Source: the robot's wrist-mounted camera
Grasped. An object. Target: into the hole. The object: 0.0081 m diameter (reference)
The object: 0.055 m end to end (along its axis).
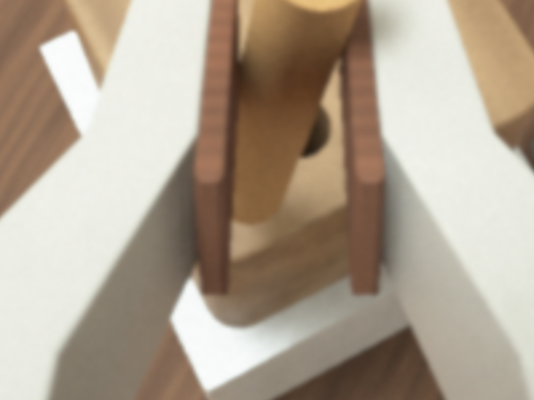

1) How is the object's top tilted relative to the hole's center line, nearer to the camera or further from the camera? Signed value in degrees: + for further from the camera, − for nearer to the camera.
1
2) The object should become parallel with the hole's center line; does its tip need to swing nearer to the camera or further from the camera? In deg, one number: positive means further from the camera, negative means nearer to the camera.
1
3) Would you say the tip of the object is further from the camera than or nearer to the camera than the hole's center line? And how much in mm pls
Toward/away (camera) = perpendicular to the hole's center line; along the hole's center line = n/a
11.7 mm nearer
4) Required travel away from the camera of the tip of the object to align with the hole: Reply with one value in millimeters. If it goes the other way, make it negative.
11.7
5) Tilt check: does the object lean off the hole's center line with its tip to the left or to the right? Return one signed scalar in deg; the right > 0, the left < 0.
-7
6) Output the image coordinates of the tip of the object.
(248, 190)
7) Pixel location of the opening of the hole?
(298, 127)
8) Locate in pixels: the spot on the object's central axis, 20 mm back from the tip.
(267, 128)
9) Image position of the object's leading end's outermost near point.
(249, 225)
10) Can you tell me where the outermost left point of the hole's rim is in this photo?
(265, 128)
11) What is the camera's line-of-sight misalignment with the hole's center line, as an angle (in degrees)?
19
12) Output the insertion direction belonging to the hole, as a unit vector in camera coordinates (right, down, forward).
[0.00, 0.40, 0.92]
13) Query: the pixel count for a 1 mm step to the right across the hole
7.9
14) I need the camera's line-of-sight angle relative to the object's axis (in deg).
19
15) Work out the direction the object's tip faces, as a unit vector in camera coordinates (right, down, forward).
[-0.12, 0.42, 0.90]
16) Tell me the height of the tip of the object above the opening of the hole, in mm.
12.2
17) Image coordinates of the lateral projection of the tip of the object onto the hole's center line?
(299, 92)
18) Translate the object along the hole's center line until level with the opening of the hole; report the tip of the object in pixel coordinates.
(251, 219)
